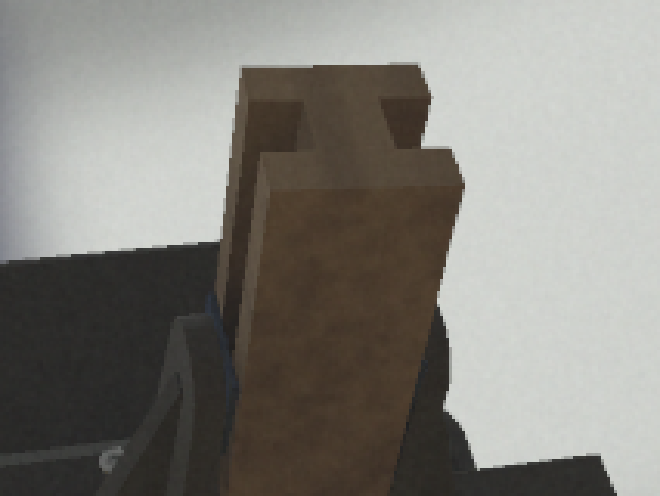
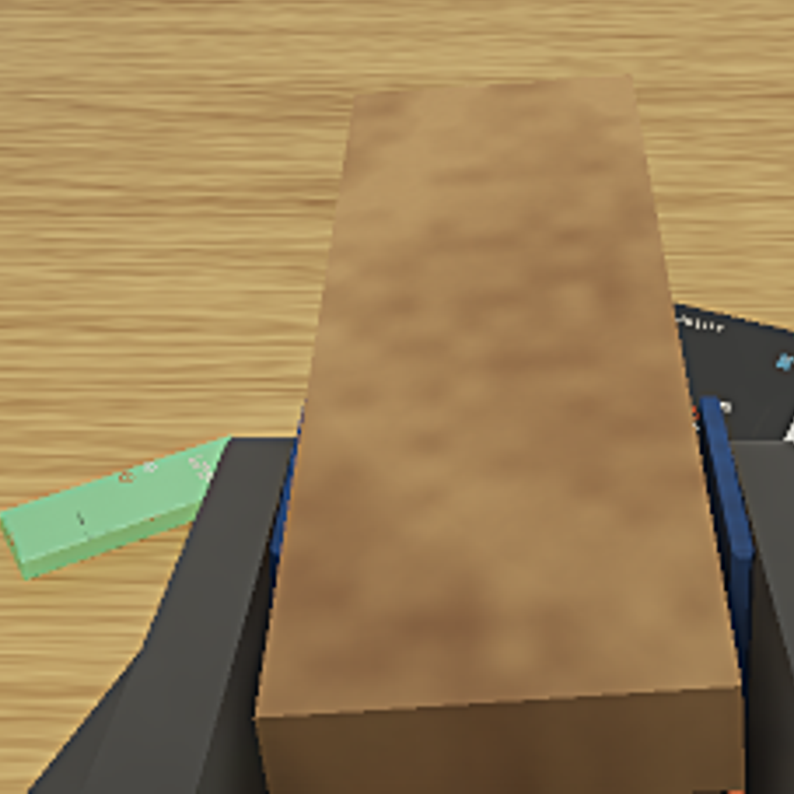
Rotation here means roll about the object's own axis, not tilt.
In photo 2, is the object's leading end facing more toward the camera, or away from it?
away
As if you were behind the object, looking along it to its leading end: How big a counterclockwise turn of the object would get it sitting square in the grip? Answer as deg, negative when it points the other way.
-5
